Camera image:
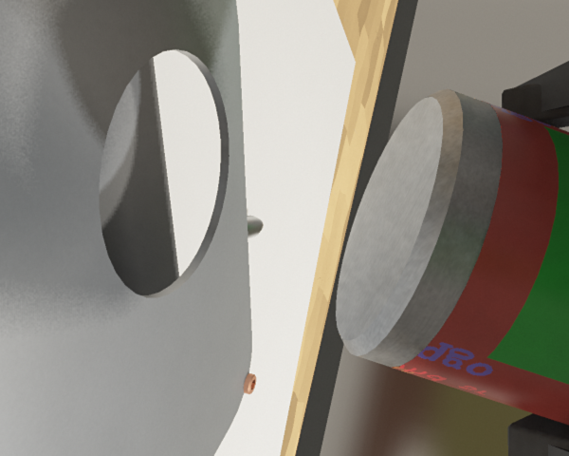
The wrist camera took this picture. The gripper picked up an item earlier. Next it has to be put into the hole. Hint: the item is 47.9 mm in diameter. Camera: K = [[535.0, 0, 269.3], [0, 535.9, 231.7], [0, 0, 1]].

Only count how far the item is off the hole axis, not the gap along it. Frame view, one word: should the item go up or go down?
up
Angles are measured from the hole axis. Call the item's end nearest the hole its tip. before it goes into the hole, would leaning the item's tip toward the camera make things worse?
yes
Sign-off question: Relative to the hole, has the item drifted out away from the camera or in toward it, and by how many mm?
In toward the camera, 6.5 mm
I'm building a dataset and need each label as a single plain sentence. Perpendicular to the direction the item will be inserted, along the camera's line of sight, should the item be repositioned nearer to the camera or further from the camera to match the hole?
It should be repositioned further from the camera.
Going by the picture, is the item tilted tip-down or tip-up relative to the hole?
tip-up
